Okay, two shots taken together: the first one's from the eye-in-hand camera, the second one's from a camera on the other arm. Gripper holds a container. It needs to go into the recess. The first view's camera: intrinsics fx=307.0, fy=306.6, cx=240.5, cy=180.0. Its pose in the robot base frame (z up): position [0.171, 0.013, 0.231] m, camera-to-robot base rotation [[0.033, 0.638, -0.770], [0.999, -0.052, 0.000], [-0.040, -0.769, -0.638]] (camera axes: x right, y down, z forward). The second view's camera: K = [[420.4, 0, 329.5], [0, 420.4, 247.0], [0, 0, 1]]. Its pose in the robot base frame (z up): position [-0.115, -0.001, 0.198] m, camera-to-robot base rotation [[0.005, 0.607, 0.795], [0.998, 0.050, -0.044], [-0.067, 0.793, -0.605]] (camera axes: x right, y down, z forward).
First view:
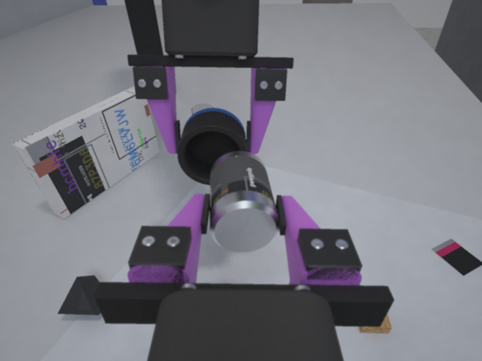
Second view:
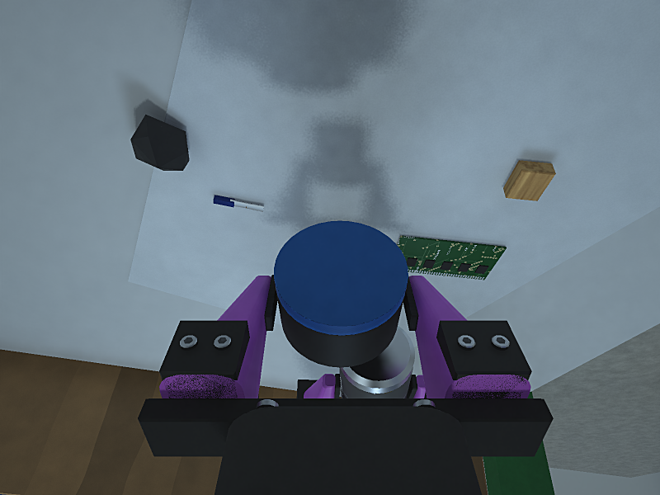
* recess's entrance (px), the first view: (212, 157)
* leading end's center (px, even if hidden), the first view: (238, 173)
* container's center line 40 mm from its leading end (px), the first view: (244, 224)
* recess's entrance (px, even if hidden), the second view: (339, 313)
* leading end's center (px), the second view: (376, 349)
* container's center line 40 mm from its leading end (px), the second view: (373, 390)
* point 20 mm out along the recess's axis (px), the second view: (338, 340)
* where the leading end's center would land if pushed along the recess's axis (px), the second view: (381, 320)
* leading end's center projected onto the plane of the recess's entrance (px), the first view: (237, 153)
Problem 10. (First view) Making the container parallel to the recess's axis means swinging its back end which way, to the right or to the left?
left
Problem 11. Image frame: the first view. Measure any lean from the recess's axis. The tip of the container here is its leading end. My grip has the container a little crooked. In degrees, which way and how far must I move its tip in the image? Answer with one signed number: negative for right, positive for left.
-3°
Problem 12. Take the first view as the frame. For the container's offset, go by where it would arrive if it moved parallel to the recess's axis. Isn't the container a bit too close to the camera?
Yes
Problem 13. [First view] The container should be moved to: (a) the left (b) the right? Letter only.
a
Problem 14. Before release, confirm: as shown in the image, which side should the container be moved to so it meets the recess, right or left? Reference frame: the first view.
Left
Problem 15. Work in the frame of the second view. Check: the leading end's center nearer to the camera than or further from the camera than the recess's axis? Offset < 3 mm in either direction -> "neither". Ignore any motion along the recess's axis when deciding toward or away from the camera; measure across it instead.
neither
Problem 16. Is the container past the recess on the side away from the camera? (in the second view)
No
